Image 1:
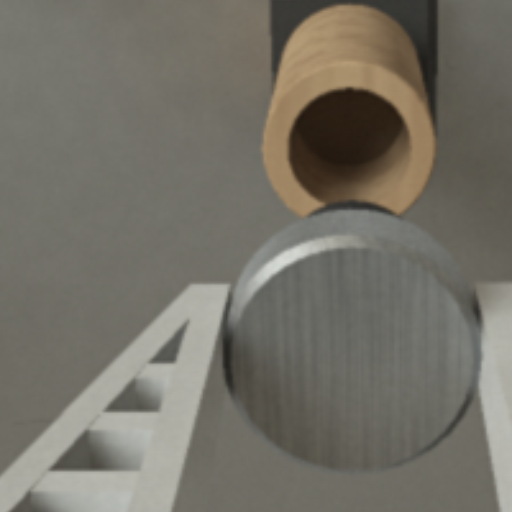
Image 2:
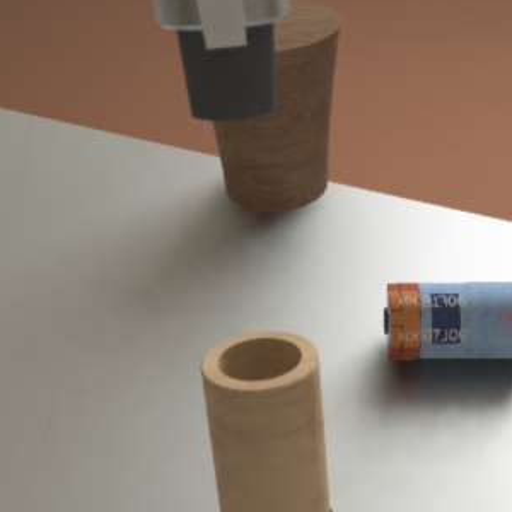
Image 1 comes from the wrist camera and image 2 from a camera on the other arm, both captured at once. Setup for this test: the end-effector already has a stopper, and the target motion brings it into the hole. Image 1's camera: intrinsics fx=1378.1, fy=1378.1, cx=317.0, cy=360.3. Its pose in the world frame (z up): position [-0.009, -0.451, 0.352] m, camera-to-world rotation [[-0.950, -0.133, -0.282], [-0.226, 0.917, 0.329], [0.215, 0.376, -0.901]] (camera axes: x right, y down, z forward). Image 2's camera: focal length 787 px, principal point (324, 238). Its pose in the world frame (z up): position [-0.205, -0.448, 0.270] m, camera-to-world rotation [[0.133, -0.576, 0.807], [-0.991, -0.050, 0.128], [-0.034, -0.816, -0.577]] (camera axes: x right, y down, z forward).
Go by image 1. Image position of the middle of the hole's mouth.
(349, 149)
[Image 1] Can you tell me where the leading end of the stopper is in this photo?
(352, 270)
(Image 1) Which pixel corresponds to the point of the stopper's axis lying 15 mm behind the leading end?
(352, 314)
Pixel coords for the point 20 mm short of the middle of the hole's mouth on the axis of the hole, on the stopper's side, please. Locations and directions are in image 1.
(349, 182)
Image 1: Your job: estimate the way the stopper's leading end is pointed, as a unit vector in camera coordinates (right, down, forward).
[0.03, -0.39, 0.92]
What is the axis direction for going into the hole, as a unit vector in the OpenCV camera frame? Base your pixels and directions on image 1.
[0.02, -0.39, 0.92]
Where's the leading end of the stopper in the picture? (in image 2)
(234, 111)
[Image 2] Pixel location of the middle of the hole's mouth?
(259, 358)
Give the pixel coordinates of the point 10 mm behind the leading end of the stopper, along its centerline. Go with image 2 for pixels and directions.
(229, 62)
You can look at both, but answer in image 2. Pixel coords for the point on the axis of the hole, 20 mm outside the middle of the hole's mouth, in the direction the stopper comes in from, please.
(251, 282)
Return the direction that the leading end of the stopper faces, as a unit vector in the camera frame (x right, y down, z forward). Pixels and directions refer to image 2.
[0.06, 0.93, 0.36]
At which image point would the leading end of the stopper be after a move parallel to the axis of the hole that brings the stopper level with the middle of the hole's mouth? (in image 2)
(260, 359)
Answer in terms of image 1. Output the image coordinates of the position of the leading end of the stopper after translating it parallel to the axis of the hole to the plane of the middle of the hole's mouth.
(351, 149)
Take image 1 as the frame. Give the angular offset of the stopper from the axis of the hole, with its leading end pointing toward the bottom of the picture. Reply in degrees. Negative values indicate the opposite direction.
0
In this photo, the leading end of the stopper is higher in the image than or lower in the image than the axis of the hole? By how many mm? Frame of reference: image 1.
0.0 mm
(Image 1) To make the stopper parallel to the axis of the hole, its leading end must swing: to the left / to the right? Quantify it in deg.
0 degrees
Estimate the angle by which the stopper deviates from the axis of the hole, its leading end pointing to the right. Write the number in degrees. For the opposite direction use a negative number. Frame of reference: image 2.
0
